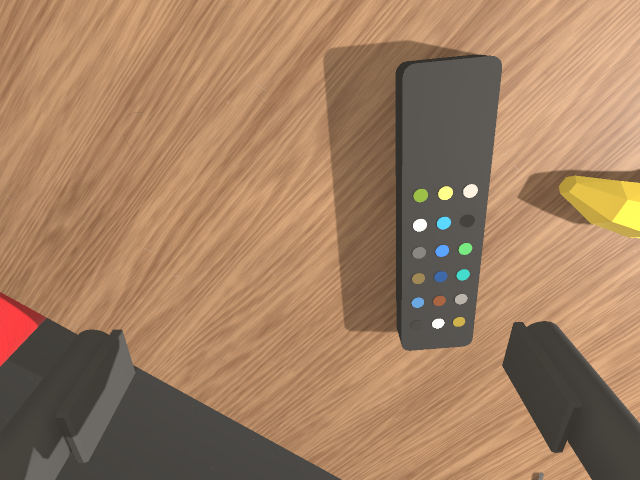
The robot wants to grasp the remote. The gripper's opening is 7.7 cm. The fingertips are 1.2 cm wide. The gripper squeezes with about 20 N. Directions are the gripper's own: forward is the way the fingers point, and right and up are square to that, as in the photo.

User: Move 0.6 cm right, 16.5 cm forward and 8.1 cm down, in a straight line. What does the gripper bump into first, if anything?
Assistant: The remote

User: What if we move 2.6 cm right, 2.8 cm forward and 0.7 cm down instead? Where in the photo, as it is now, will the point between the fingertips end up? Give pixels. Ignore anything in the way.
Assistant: (410, 295)
